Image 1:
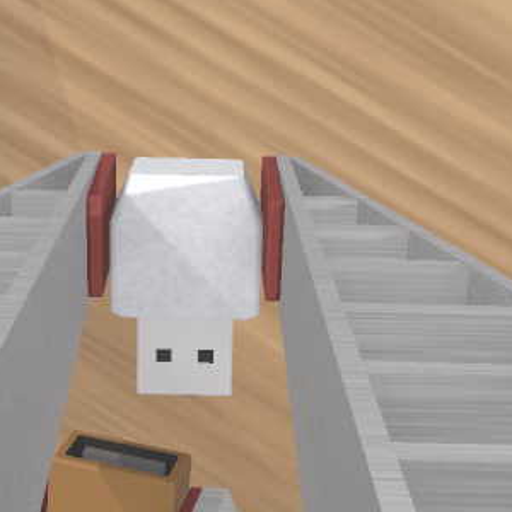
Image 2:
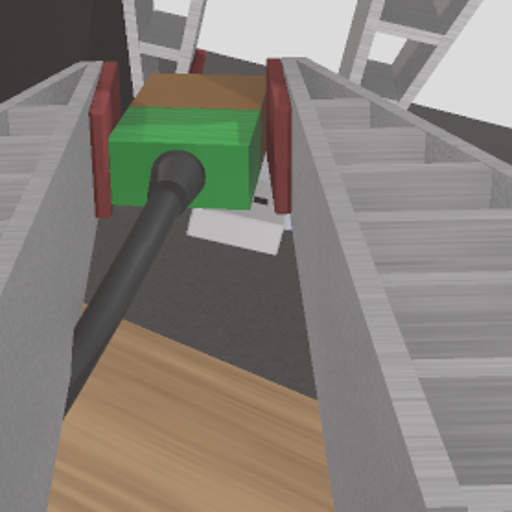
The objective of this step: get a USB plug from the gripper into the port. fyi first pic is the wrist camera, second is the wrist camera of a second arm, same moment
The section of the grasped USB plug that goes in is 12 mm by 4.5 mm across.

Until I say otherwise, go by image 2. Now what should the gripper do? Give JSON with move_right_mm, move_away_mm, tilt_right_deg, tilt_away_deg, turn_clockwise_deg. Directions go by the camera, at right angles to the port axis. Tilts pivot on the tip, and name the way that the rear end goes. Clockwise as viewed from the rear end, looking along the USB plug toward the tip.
{"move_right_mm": -8.2, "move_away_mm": -16.0, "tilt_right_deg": 4, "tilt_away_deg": 2, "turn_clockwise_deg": 14}
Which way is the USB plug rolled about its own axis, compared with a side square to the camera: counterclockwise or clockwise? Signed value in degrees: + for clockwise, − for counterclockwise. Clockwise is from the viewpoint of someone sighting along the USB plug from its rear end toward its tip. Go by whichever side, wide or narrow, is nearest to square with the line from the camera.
-5
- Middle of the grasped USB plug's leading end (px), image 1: (184,387)
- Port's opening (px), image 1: (122,455)
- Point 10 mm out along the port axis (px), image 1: (127,375)
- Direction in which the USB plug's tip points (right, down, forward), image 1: [-0.02, 0.94, 0.33]
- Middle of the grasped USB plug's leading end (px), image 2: (234,231)
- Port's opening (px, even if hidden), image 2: (211,101)
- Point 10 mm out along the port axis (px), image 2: (222,77)
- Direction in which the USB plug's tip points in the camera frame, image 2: [-0.08, 0.40, -0.91]
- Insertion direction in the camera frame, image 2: [-0.14, 0.35, -0.93]
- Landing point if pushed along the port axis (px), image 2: (234,233)
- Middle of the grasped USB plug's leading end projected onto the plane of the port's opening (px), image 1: (184,391)
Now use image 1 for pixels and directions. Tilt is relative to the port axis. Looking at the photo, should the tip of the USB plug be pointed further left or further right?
It should be pointed further left.
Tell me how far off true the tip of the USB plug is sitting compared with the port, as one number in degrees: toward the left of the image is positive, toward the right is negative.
-4°
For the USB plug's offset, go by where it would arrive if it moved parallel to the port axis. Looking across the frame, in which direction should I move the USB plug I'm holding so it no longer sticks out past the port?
To the left.
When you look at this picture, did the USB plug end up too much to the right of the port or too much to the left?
right
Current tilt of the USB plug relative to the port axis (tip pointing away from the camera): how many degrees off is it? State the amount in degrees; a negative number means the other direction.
2
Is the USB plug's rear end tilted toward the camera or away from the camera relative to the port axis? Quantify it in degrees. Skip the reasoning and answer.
Toward, 2°
